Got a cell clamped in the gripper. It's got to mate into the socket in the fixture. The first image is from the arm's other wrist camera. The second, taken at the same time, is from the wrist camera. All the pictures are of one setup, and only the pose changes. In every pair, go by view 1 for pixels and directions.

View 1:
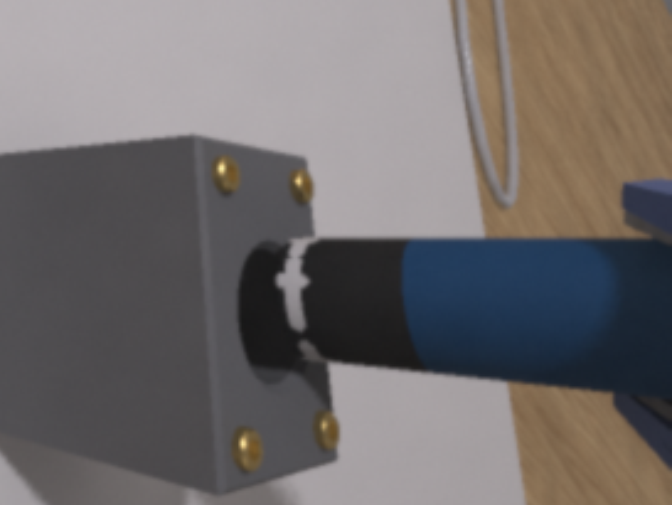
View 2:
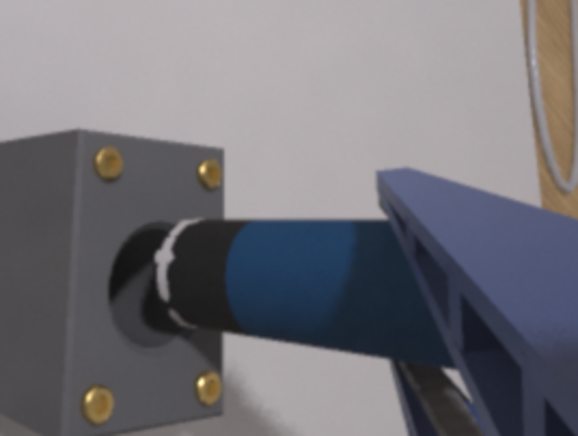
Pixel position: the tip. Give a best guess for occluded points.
[300, 297]

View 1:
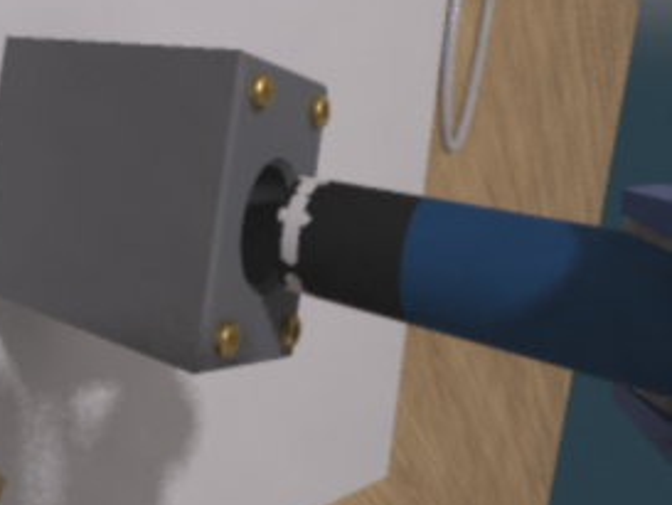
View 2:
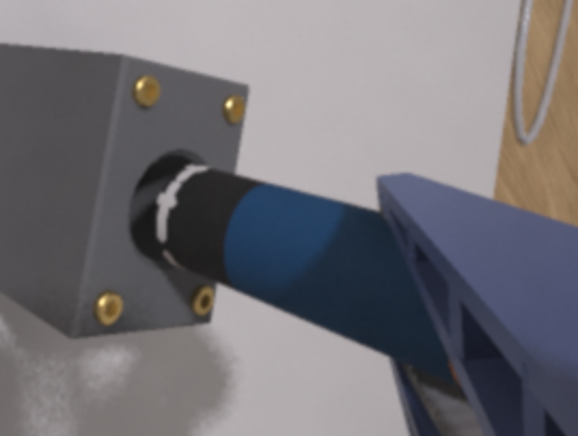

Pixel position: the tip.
[296, 232]

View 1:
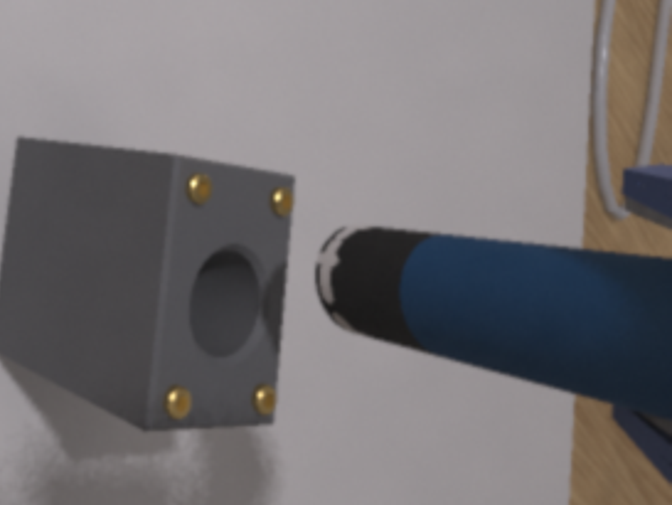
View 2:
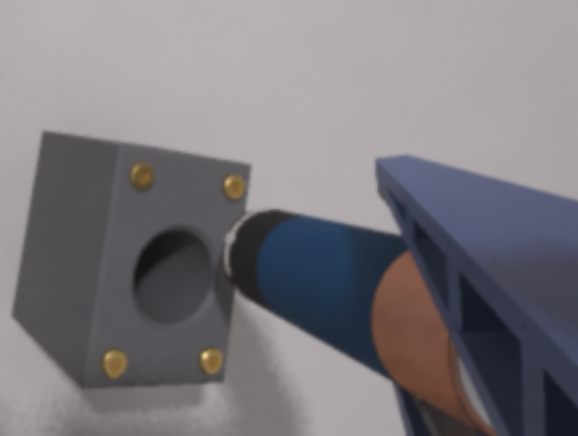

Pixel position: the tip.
[358, 278]

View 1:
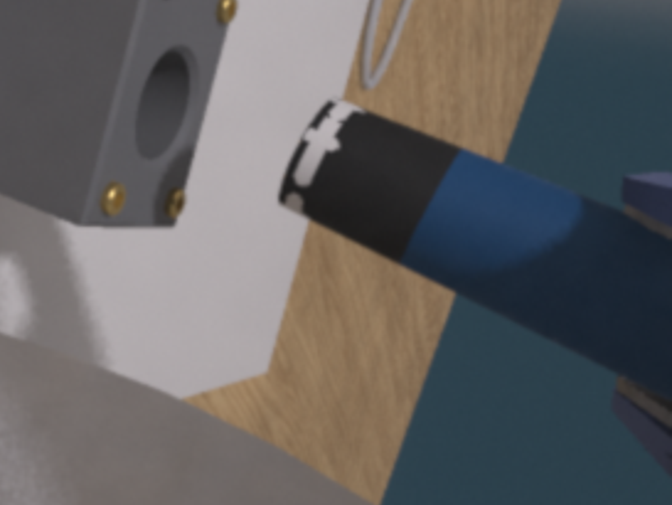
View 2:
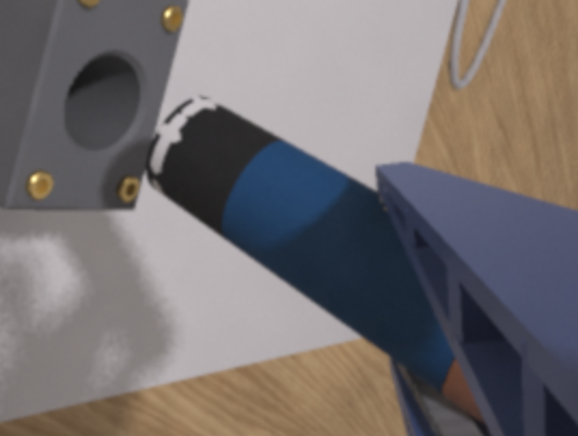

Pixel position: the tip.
[306, 151]

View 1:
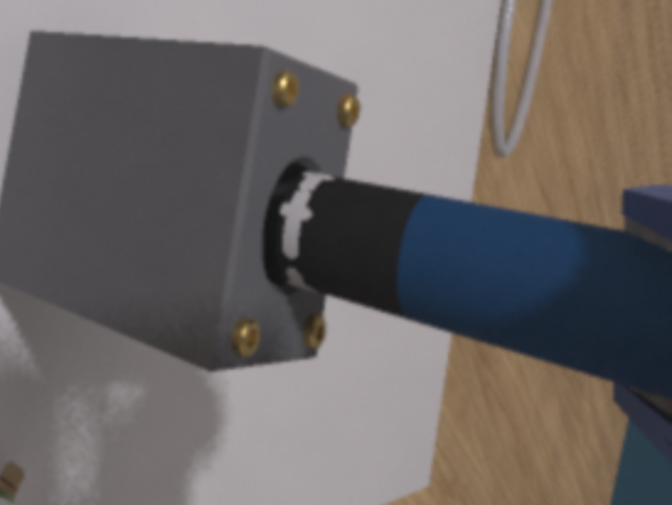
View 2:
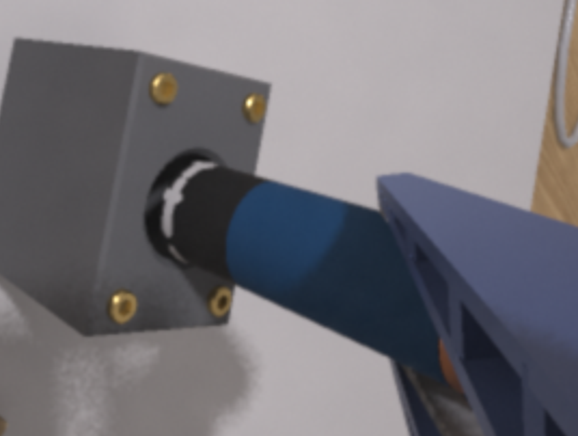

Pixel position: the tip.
[301, 227]
